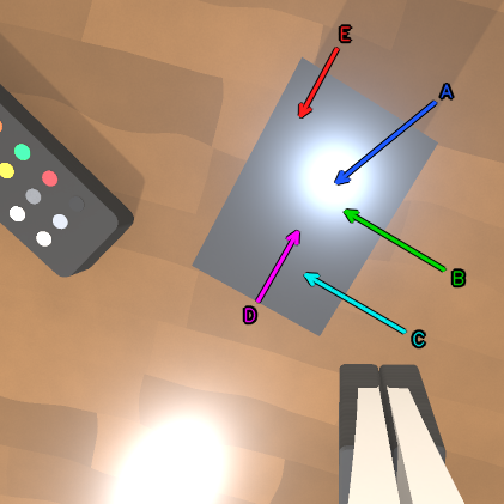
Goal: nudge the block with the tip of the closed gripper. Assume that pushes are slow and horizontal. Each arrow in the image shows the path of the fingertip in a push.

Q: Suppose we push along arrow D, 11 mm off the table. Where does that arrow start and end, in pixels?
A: From [258, 300] to [297, 232]

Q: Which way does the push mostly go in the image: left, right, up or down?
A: up

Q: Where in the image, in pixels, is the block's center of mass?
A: [316, 200]

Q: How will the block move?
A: It slides along with almost no turn.
